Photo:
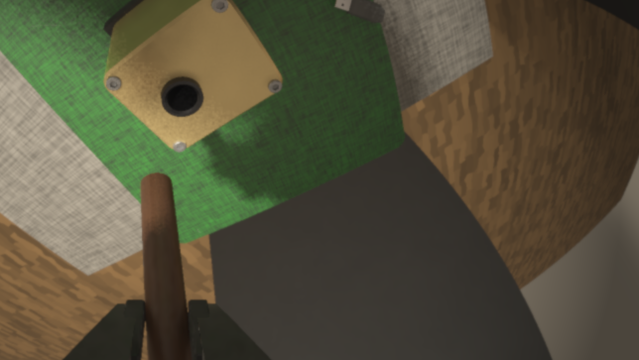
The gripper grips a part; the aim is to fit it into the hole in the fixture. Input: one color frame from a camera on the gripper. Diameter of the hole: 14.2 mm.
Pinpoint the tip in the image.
[156, 184]
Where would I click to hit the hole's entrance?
[182, 99]
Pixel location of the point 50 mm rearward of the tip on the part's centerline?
[164, 290]
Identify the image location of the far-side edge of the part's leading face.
[158, 195]
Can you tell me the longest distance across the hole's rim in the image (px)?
31 px
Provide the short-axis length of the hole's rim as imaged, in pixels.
26 px
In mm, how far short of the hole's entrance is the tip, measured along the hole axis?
30 mm
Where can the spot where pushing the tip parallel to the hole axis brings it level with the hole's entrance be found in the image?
[153, 141]
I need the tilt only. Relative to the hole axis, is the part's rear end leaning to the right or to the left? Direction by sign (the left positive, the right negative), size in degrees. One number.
0
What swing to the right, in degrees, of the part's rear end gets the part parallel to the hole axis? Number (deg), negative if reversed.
0
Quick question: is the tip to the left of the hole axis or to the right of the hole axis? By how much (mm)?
left, 17 mm
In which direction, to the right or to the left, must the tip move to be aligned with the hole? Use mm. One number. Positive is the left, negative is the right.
-17
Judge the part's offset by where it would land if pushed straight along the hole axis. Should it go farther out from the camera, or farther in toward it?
Farther in toward the camera, 22 mm.
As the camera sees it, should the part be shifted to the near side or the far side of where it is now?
the near side
